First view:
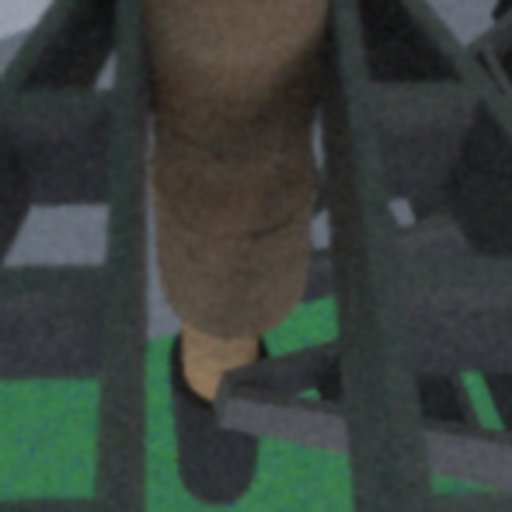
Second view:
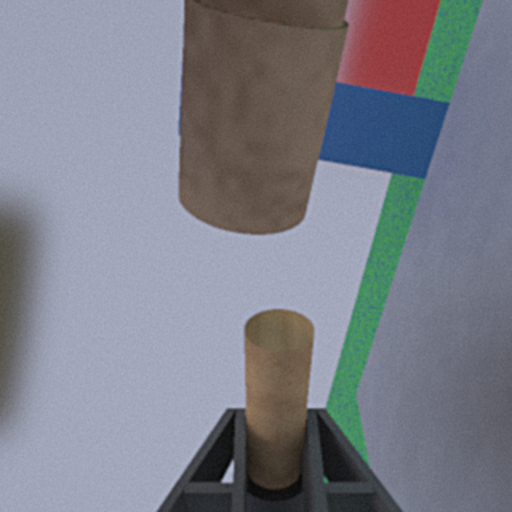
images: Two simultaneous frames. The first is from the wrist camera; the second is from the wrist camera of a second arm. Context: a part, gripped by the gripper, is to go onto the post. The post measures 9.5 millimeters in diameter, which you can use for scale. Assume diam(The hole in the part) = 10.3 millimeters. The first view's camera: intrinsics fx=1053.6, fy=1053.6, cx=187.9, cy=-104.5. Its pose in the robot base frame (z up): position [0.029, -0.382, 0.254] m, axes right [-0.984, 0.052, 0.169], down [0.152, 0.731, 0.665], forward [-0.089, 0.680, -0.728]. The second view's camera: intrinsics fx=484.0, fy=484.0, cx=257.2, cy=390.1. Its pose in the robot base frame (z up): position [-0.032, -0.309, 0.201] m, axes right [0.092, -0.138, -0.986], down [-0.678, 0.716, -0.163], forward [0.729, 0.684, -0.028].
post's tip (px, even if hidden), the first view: (222, 282)
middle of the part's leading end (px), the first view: (232, 268)
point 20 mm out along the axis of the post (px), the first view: (224, 209)
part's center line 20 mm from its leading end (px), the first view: (233, 146)
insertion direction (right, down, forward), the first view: [0.01, 0.64, 0.77]
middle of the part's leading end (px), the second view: (242, 204)
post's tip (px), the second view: (279, 329)
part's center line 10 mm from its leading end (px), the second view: (255, 104)
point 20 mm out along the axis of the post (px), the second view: (285, 176)
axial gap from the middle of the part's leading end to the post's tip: 16.8 mm
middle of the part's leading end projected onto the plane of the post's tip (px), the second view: (245, 326)
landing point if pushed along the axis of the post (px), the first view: (229, 324)

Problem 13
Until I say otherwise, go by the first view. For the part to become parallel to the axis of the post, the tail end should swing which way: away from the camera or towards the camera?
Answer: towards

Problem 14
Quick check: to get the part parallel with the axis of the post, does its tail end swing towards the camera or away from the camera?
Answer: towards

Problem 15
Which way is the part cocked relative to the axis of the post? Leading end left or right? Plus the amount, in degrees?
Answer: 1° right

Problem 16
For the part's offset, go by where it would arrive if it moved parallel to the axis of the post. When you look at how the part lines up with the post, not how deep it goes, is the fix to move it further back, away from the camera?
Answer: Yes

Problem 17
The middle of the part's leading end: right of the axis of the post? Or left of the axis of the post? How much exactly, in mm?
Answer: 1.0 mm right

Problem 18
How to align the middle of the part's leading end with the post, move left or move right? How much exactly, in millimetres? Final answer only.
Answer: 1.0 mm left

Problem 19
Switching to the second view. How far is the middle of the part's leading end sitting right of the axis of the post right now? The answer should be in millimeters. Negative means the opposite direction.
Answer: -4.6

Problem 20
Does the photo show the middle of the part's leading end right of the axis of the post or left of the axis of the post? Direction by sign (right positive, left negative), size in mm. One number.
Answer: -4.6
